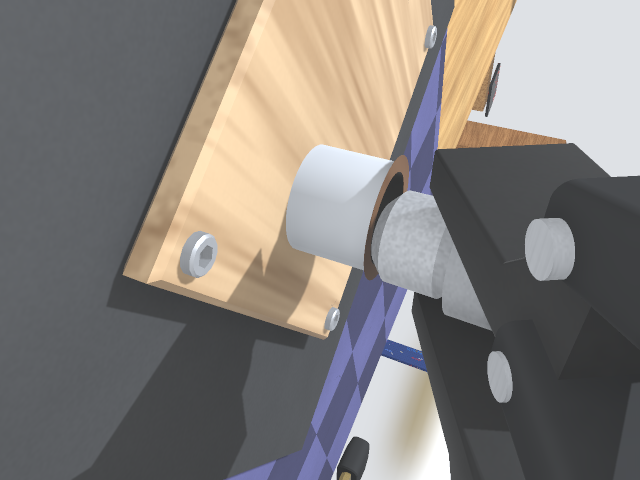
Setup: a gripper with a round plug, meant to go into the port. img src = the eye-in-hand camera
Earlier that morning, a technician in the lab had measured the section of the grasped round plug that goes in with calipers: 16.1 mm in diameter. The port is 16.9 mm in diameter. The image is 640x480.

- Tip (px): [386, 233]
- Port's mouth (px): [387, 218]
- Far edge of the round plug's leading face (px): [396, 235]
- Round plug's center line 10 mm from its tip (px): [441, 248]
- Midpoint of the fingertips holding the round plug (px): [484, 237]
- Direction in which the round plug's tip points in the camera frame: [-0.85, -0.27, 0.45]
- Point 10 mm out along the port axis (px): [443, 233]
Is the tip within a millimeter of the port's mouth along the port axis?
Yes
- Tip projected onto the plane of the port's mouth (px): [381, 231]
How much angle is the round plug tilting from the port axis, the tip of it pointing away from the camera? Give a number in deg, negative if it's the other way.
+8
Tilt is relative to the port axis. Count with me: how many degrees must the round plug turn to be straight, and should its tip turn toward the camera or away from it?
8 degrees, toward the camera.
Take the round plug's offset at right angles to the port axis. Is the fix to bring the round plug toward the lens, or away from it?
Away from the lens, 2.0 mm.
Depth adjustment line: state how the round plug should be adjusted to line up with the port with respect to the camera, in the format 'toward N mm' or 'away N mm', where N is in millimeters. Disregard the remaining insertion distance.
away 2.0 mm
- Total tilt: 8°
